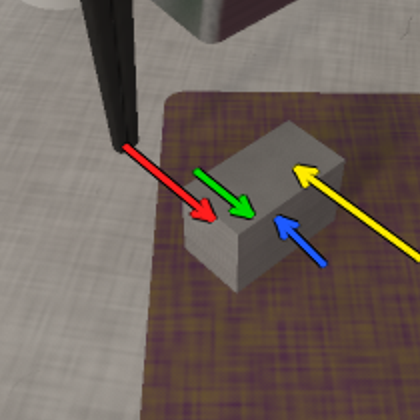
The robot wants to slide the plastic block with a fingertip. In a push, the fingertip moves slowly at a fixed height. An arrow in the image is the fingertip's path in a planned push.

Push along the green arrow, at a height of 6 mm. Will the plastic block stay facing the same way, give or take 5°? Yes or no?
Yes
